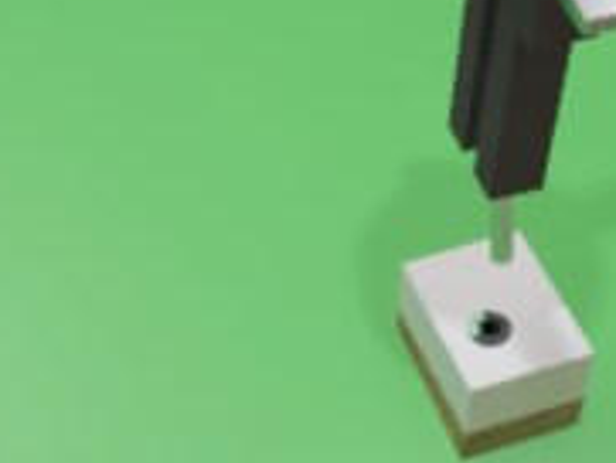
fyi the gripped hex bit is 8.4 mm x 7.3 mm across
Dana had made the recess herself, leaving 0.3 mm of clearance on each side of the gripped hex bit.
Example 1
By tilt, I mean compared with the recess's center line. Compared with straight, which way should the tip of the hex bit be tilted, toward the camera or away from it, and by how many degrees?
Away from the camera, 10°

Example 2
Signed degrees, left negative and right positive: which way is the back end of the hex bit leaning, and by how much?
-6°

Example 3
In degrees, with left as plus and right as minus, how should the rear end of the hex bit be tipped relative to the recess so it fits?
-6°

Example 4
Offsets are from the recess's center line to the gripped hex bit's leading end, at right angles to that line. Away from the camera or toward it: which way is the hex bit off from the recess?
away

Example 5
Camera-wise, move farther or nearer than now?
Nearer

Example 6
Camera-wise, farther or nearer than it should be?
Farther
